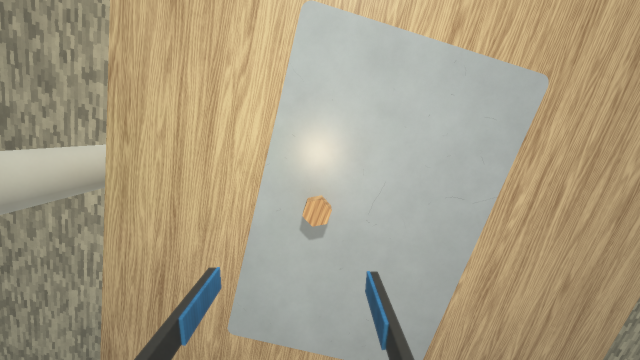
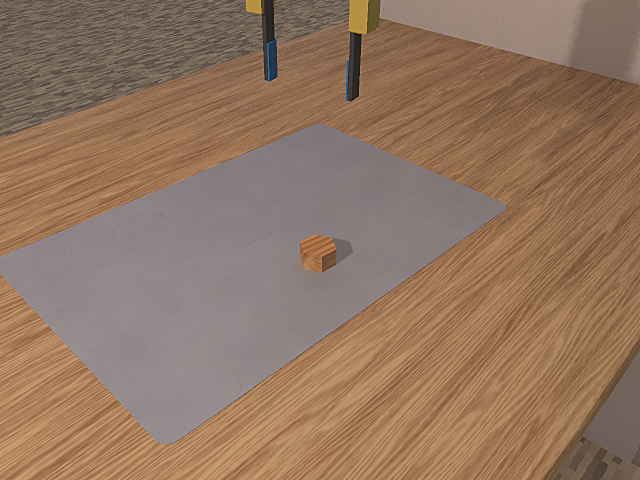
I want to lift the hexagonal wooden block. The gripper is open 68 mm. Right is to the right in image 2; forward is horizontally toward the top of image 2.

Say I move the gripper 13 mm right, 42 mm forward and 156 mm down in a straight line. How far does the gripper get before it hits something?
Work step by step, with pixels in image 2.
Path of the gripper's tip: (310, 88) to (324, 225)
Height above the table: 191 mm to 35 mm
Nothing is in the way.
Answer: All the way
